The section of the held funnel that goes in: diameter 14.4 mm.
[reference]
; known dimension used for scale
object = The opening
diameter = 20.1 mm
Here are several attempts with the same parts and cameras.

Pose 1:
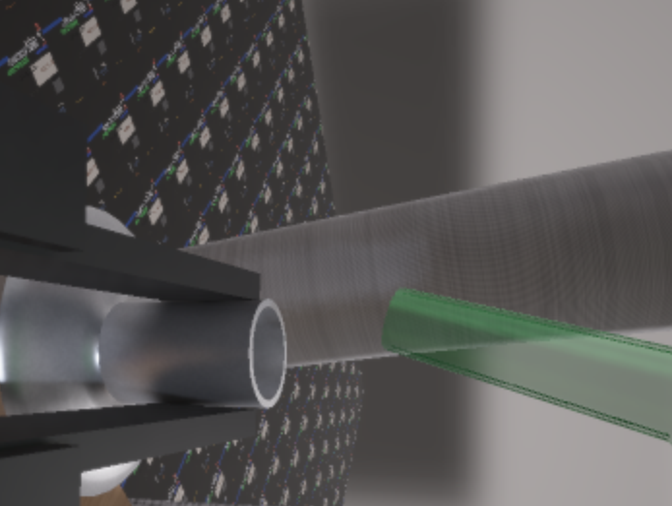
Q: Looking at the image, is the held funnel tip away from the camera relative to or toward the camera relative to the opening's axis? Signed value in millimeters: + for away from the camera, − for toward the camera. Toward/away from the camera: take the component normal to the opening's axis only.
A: -14.9
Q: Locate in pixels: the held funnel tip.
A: [394, 318]
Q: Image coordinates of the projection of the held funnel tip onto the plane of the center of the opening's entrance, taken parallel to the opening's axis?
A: [242, 320]

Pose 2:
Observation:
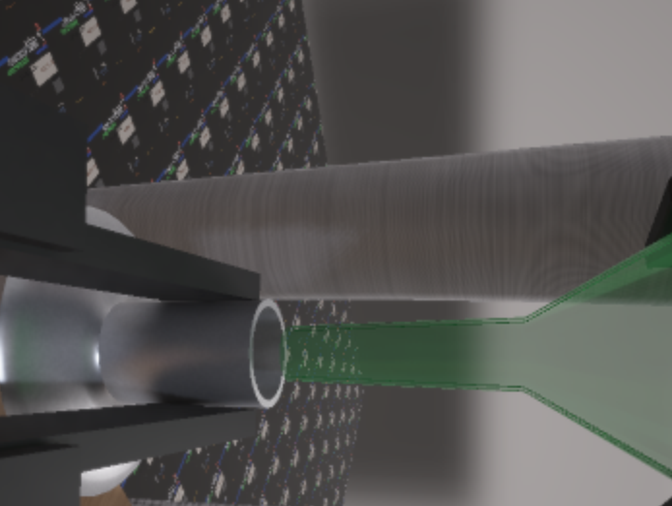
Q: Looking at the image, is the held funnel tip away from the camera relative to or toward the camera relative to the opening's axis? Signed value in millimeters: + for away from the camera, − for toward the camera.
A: 0.0
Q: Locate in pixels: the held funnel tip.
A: [288, 353]
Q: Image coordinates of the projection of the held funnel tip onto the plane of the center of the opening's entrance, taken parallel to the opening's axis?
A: [269, 353]

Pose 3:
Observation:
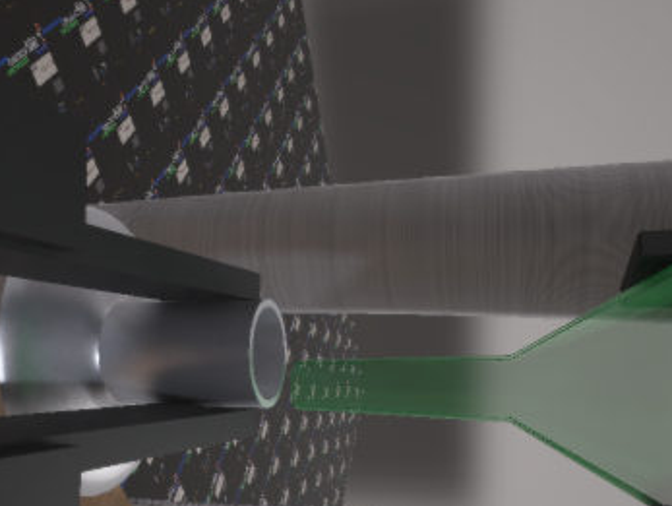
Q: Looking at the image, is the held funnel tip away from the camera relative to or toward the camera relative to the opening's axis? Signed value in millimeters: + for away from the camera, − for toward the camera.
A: 14.8
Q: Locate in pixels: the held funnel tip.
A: [298, 384]
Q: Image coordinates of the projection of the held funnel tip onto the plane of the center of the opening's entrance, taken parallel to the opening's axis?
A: [290, 384]

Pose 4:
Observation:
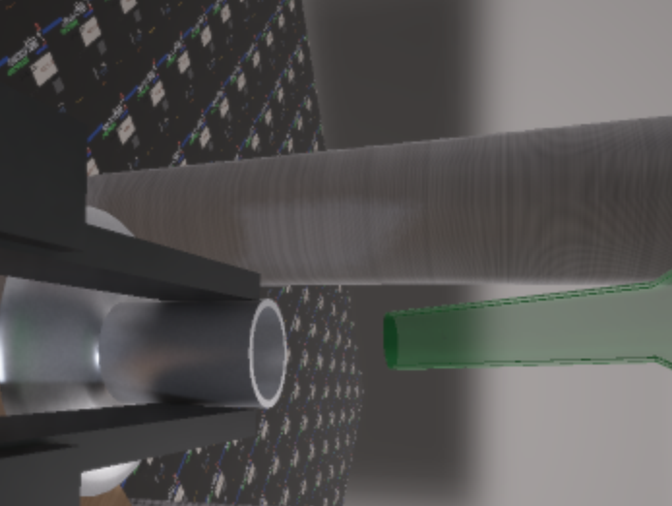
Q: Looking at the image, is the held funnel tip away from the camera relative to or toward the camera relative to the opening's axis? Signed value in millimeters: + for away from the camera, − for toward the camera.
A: -1.9
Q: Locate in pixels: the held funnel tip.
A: [389, 341]
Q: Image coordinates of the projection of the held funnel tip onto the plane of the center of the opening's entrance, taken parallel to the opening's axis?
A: [266, 341]

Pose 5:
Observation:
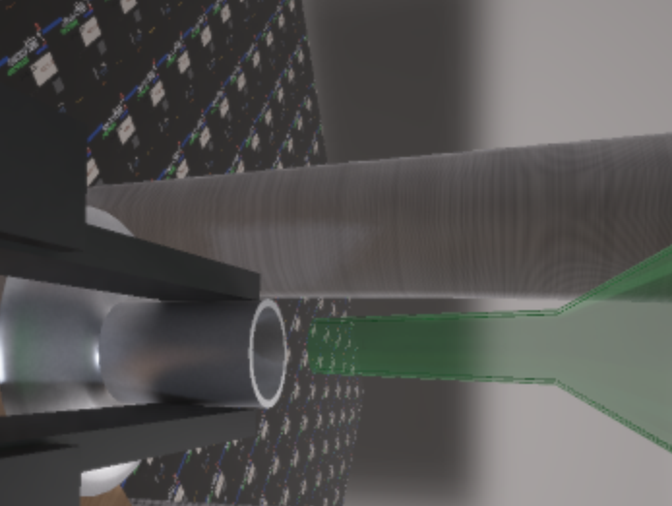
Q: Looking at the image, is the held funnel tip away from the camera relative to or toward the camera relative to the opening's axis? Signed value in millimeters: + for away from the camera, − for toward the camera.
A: 0.5
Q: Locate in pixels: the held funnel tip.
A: [315, 345]
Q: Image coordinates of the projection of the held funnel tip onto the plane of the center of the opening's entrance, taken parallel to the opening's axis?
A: [270, 345]

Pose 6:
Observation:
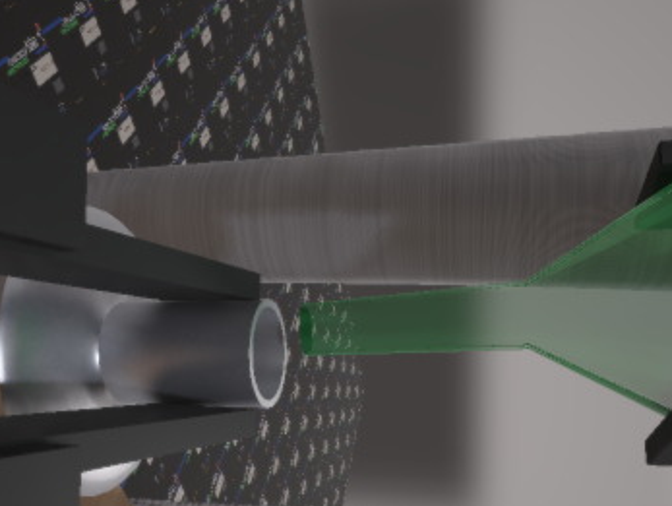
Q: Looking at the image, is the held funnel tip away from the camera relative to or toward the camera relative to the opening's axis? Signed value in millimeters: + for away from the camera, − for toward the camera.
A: 8.6
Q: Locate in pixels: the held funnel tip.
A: [304, 330]
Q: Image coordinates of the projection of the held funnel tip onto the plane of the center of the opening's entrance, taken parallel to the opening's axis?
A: [282, 330]

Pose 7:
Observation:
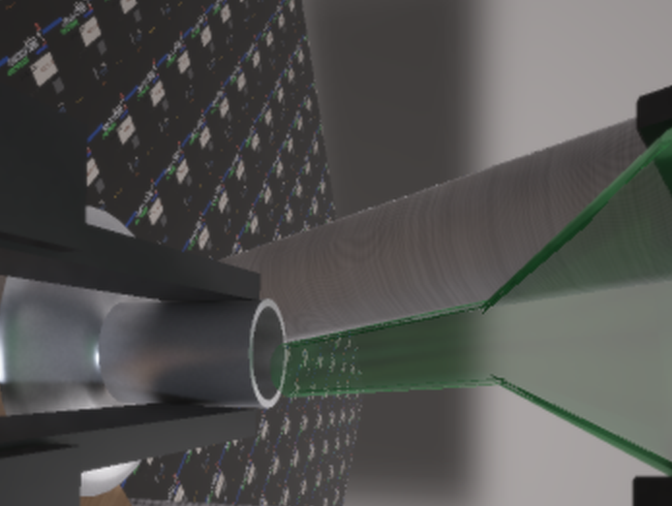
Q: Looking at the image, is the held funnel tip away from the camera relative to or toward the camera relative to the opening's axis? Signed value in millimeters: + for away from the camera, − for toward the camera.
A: 0.8
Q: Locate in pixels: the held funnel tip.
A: [288, 370]
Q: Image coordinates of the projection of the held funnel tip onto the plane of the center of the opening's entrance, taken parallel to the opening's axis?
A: [270, 369]

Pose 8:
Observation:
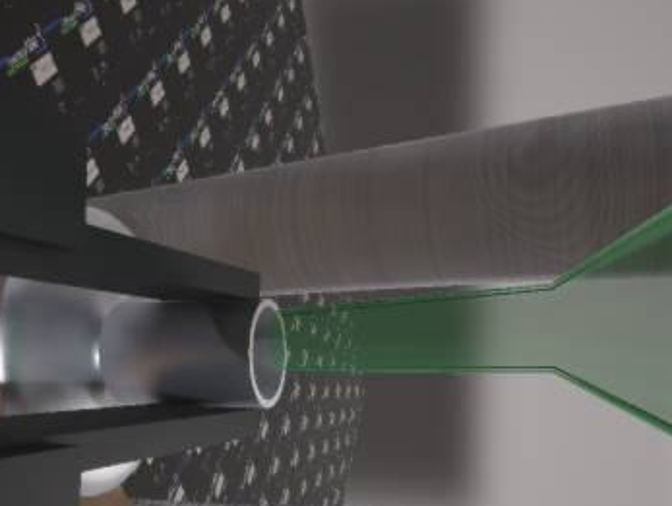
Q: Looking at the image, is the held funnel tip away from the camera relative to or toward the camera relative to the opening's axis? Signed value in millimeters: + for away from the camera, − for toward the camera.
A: -16.2
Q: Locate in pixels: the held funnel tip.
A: [281, 340]
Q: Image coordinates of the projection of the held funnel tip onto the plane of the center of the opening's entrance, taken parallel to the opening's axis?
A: [240, 340]
